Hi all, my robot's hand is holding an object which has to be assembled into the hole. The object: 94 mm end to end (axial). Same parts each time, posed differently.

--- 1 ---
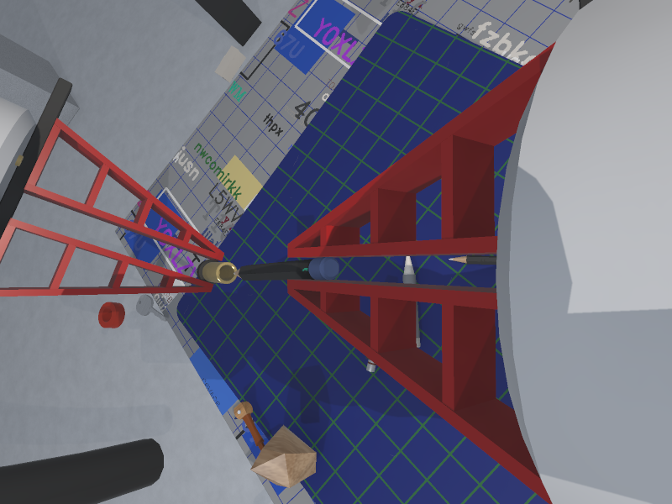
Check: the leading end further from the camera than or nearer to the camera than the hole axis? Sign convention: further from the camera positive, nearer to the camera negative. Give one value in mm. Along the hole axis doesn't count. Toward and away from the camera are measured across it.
-0.1

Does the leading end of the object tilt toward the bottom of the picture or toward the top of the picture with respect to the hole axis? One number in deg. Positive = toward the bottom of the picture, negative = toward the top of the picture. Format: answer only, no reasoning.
2

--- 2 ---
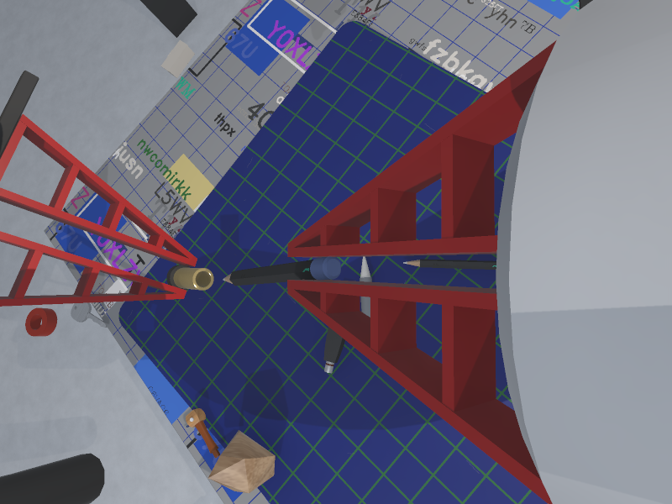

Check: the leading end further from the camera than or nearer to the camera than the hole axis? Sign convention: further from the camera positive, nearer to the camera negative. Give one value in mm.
3.5

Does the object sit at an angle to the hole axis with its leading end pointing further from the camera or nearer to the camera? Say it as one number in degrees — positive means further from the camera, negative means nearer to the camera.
5

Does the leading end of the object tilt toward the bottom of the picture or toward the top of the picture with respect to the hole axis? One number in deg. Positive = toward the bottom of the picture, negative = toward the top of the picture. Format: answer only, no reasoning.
4

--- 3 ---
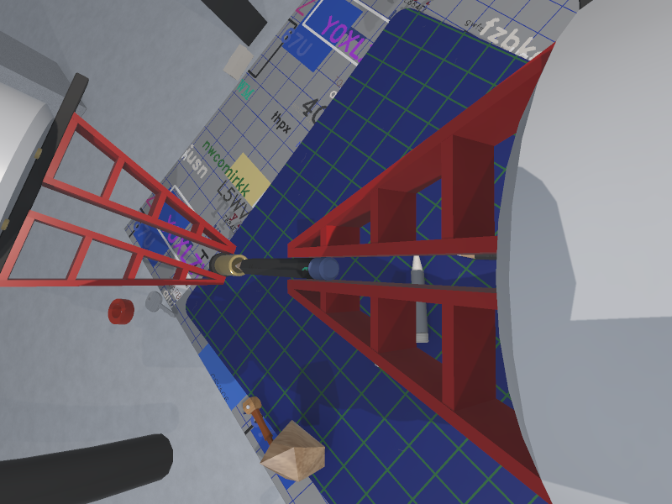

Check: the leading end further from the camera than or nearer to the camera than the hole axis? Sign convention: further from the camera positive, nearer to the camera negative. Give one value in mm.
-5.8

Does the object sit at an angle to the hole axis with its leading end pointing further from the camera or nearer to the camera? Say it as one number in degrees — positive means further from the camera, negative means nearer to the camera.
0

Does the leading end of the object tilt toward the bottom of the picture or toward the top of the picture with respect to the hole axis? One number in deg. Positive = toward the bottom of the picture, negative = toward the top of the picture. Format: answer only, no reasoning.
0

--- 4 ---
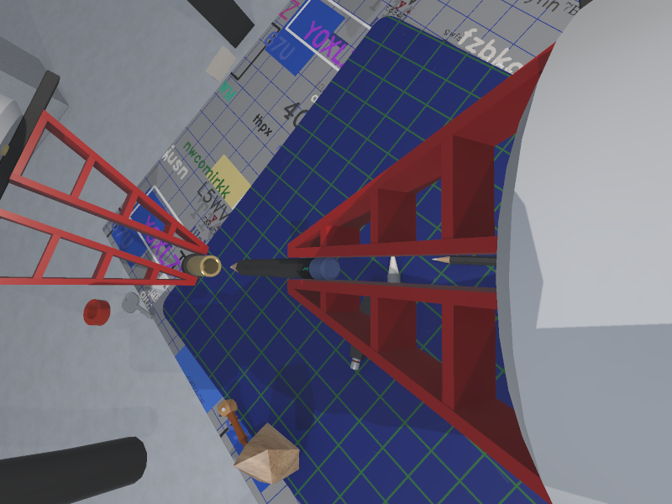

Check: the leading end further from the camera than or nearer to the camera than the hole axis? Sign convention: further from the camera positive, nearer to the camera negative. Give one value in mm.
4.0

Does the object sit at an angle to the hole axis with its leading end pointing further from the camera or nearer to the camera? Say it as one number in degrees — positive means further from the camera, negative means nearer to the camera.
0

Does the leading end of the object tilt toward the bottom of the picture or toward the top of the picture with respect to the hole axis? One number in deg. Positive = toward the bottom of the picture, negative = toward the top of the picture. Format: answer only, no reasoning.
0

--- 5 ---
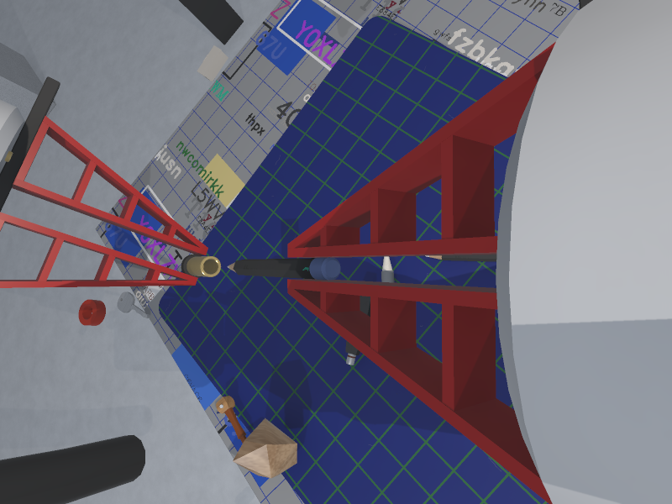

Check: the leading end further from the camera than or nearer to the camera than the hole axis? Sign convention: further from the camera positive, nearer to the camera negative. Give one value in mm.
0.0

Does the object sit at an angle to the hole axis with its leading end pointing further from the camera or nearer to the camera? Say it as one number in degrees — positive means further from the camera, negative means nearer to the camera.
0

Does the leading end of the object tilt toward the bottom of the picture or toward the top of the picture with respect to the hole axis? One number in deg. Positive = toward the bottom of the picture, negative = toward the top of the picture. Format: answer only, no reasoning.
0

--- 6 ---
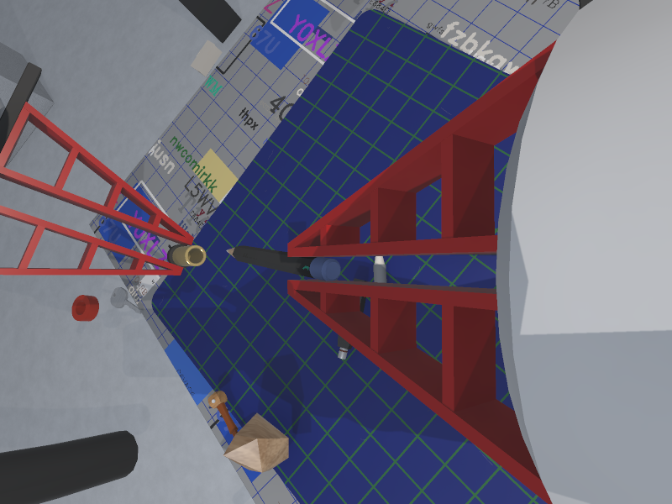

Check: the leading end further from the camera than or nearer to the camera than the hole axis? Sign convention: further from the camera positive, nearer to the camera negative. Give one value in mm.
7.2

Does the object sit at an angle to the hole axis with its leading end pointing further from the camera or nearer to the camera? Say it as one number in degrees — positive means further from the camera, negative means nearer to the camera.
0

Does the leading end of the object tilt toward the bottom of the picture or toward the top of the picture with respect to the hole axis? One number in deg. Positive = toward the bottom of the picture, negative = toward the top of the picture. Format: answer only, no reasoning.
-6
